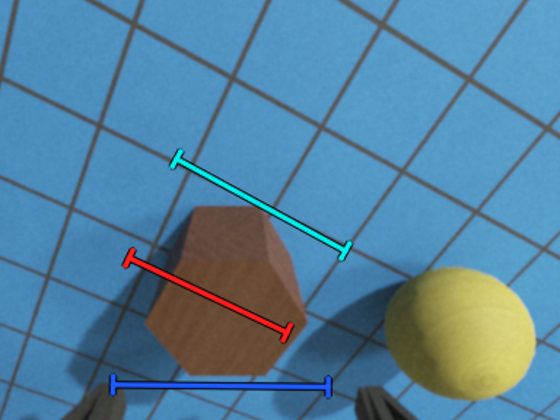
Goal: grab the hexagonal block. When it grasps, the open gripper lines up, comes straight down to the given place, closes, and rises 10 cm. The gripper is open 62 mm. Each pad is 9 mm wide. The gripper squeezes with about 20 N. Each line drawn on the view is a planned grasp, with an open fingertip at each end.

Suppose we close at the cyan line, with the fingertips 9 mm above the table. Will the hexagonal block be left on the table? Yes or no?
Yes
